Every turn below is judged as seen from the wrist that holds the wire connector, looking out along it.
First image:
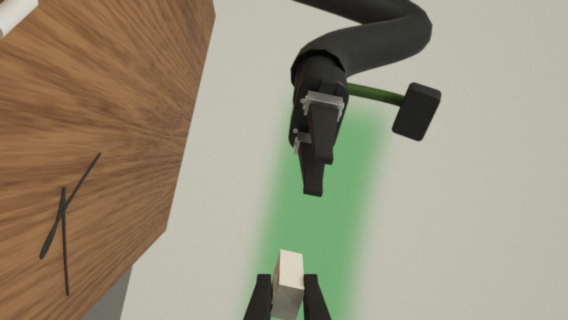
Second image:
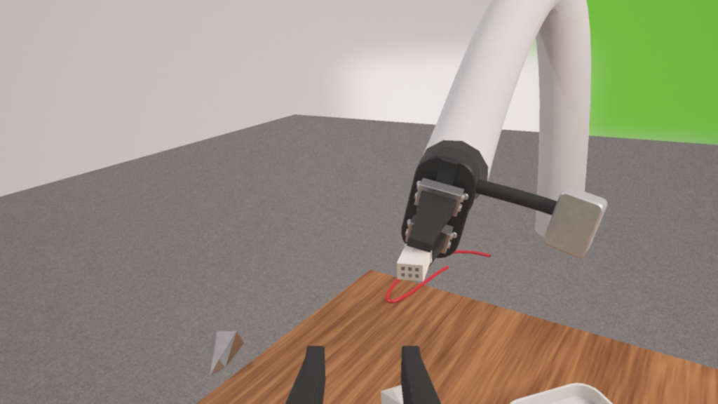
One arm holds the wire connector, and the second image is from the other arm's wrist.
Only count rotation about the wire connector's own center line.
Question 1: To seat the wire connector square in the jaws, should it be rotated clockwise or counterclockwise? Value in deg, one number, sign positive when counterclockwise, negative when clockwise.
15
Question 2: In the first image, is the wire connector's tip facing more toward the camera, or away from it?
Away
